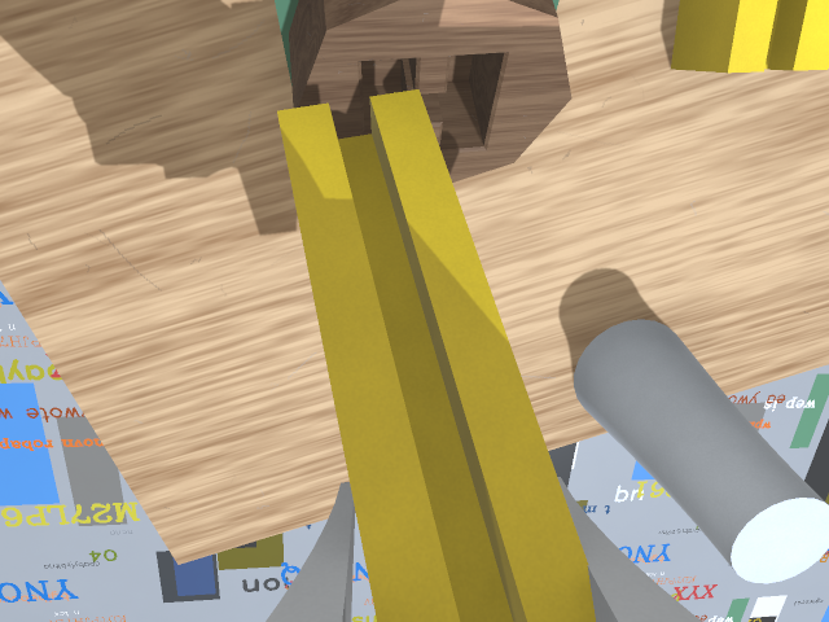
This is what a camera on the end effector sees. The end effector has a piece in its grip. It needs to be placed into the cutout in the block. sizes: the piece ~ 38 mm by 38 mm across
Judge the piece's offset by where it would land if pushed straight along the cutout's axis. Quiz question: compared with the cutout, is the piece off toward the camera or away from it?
Toward it
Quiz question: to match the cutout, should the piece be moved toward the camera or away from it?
Away from it
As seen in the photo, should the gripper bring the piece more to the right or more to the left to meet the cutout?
It should bring it more to the right.
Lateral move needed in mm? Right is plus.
24.0 mm
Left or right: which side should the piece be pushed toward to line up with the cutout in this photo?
right
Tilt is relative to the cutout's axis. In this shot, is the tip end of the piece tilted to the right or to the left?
It's tilted to the left.
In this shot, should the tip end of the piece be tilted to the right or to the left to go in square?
It should be tilted to the right.
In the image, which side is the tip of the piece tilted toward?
Left
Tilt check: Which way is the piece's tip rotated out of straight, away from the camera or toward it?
The tip is rotated 3° away from the camera.
